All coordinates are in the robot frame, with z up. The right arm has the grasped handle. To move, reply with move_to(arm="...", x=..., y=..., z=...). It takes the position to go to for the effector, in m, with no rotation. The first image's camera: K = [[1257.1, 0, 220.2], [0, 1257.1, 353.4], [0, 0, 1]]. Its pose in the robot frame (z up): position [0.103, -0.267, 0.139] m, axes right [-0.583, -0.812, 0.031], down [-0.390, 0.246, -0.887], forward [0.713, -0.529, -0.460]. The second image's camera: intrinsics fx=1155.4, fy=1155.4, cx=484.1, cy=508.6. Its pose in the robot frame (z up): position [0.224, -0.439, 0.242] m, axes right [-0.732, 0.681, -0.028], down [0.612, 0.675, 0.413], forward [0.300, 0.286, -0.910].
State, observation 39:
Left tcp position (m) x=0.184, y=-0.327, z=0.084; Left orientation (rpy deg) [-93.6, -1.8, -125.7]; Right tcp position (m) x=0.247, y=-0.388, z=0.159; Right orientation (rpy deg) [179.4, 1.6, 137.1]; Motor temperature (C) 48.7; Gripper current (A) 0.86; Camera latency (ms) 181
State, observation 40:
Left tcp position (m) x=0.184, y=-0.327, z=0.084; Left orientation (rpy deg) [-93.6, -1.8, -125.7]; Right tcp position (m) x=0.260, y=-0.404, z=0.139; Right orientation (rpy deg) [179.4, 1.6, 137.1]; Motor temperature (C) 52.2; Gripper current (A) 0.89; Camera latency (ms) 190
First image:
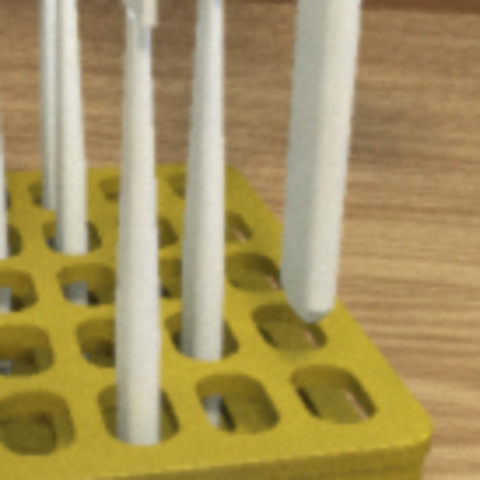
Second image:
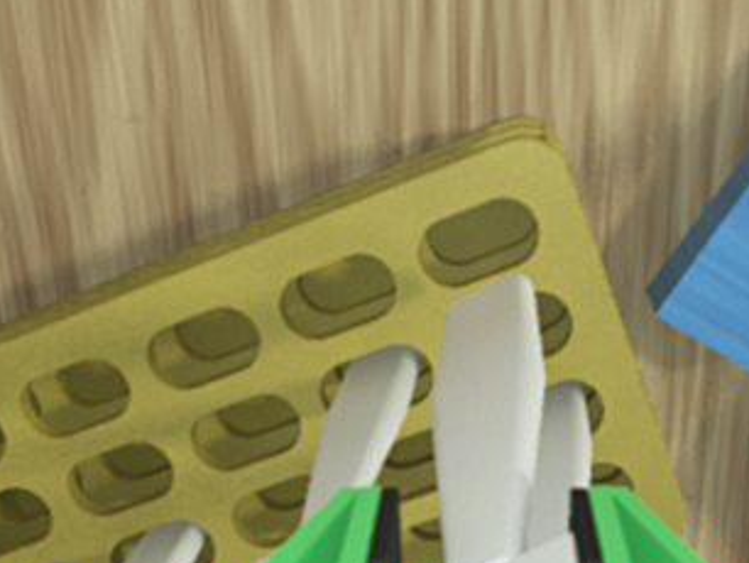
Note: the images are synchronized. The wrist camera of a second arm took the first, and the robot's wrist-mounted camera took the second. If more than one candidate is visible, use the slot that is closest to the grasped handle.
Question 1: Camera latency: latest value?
190 ms
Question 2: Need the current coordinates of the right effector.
x=0.260, y=-0.404, z=0.139
